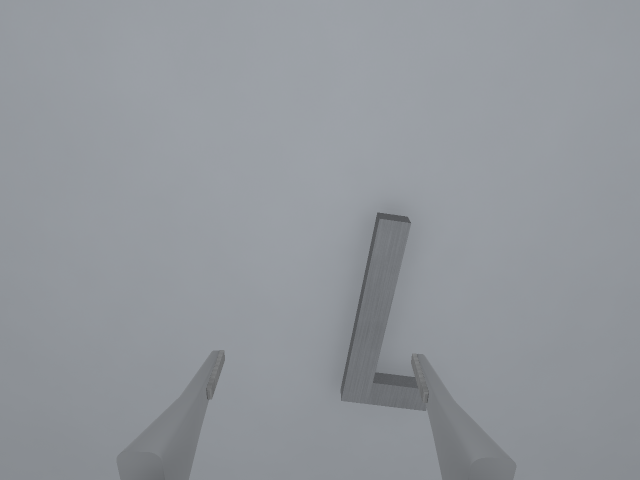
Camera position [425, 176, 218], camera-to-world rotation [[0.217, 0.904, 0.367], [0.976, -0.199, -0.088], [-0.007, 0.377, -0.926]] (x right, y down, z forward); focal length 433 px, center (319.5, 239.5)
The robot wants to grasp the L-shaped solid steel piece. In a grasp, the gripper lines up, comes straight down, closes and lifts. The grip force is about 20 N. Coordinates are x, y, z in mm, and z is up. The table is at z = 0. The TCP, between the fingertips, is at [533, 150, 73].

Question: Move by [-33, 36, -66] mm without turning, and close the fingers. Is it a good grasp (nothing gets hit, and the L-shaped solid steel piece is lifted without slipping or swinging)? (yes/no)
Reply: no
